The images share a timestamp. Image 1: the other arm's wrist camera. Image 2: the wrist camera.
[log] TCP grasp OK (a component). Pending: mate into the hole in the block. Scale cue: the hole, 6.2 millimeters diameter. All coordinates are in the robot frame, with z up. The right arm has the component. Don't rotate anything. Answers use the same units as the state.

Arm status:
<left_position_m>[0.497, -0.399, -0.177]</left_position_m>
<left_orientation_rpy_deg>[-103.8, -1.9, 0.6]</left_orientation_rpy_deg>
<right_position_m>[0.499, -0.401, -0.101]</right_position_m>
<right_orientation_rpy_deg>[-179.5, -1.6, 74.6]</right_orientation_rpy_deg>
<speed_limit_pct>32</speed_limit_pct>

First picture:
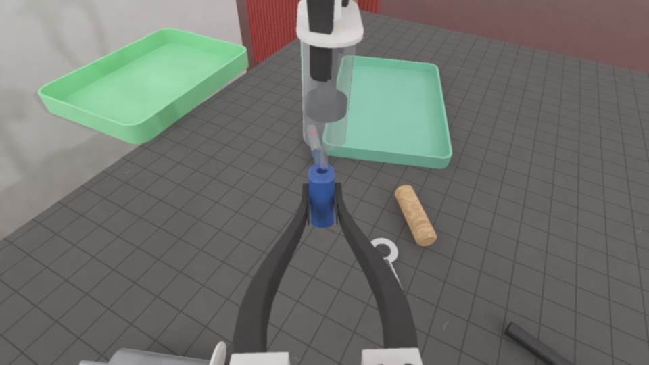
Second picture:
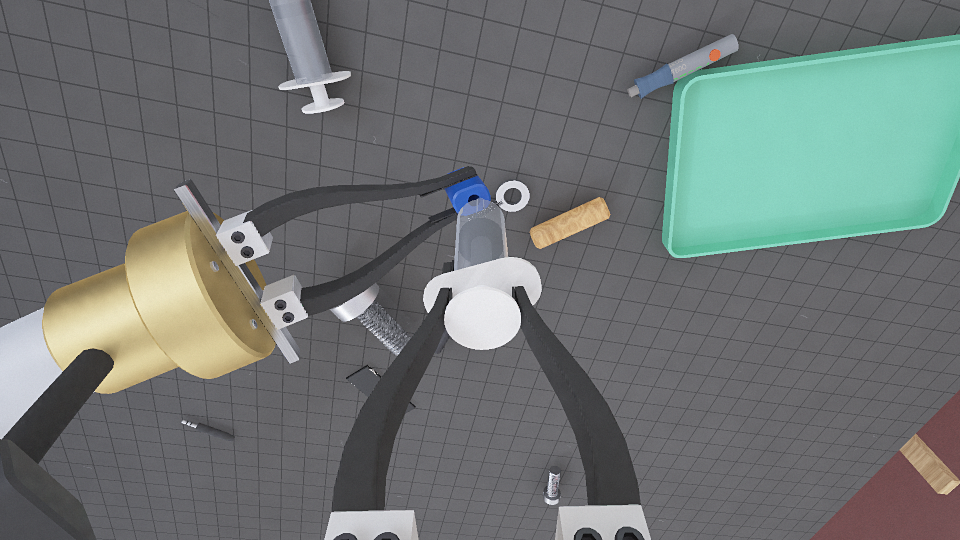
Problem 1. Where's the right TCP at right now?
[0.499, -0.401, -0.101]

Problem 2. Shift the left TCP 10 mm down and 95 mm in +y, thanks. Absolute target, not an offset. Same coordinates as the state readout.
[0.497, -0.304, -0.187]
